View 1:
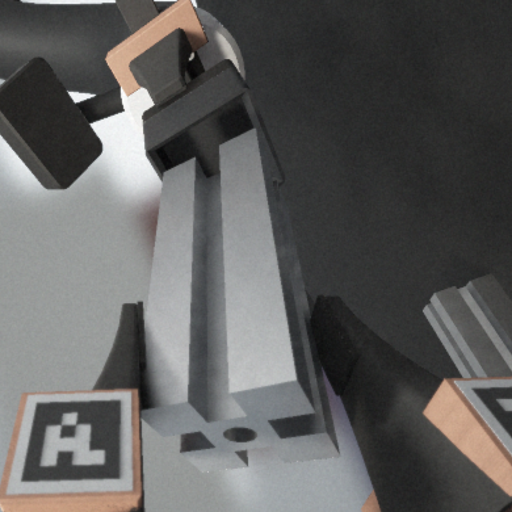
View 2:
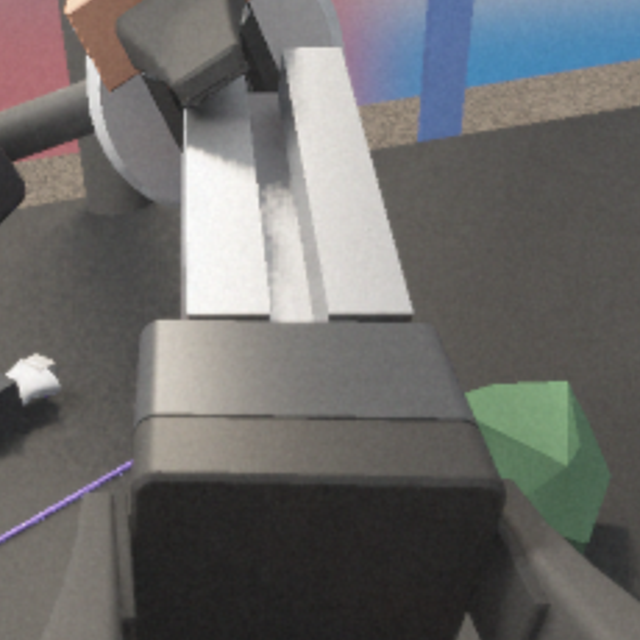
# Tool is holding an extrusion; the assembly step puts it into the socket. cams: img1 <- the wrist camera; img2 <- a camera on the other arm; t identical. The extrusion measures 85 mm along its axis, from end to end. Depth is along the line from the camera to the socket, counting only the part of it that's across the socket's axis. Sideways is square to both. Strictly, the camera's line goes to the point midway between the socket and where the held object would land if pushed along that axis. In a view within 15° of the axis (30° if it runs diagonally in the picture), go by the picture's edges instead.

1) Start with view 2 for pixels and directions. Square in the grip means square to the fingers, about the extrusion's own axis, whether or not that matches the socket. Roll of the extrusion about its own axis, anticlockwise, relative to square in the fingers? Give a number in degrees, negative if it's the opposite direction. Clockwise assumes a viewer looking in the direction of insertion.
+30
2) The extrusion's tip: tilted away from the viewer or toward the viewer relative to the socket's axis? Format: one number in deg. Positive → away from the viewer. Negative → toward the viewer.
+8
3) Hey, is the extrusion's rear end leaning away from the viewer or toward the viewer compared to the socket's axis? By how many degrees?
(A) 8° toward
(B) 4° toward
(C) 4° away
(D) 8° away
A
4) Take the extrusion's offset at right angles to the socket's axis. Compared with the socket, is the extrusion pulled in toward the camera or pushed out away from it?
Pushed out
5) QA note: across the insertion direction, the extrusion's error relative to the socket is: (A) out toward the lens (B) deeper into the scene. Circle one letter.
B
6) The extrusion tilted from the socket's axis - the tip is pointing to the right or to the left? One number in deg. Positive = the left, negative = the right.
+1
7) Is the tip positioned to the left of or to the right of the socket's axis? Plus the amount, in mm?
Right, 2.5 mm
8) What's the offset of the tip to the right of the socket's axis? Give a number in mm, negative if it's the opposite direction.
+2.5
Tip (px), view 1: (226,189)
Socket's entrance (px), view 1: (216,166)
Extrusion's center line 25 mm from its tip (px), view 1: (229,238)
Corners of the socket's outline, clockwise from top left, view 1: (155,152), (242,99), (275,179), (195,220)
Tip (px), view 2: (286,398)
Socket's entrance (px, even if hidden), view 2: (275,445)
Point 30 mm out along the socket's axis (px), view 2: (260,338)
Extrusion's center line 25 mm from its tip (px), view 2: (274,298)
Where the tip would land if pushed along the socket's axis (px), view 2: (294,446)
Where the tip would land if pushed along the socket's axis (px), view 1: (220,172)
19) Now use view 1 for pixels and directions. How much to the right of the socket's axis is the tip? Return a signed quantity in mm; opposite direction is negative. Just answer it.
+0.4
